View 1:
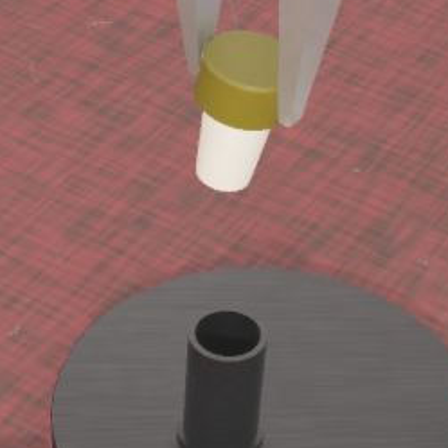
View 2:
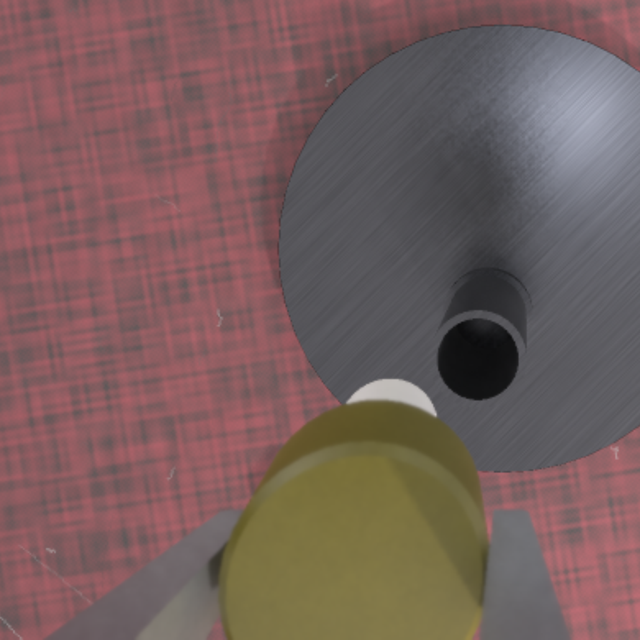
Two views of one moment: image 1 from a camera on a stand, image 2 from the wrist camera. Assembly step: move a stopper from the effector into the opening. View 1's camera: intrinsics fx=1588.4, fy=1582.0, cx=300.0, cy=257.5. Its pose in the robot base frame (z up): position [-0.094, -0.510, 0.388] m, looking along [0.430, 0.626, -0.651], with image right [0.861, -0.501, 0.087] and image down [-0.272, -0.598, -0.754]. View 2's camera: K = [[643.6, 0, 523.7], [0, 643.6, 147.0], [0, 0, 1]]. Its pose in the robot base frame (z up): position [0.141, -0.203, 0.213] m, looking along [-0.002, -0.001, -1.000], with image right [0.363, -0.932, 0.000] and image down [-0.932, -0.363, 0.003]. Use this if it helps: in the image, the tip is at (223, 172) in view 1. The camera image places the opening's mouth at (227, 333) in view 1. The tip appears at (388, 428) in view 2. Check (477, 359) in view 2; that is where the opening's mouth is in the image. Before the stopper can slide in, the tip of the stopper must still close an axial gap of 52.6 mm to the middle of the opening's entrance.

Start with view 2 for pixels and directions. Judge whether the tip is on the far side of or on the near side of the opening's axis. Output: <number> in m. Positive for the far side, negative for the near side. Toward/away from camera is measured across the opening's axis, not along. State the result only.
-0.0022
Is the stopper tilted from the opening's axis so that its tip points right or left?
left
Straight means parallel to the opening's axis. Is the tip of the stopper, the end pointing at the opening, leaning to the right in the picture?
No
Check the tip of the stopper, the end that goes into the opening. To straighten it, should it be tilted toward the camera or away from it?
Toward the camera
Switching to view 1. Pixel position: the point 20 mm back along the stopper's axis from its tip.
(237, 119)
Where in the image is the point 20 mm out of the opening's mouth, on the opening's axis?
(231, 284)
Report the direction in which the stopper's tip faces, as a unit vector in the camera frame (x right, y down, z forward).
[-0.23, 0.71, 0.67]
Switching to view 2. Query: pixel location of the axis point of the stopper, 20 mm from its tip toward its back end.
(376, 485)
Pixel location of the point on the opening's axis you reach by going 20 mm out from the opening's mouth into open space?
(471, 390)
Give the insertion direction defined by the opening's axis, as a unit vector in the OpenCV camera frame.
[0.00, 0.00, 1.00]
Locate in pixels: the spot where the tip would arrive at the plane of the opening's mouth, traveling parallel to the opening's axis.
(433, 334)
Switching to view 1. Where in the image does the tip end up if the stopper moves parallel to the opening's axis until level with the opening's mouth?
(213, 306)
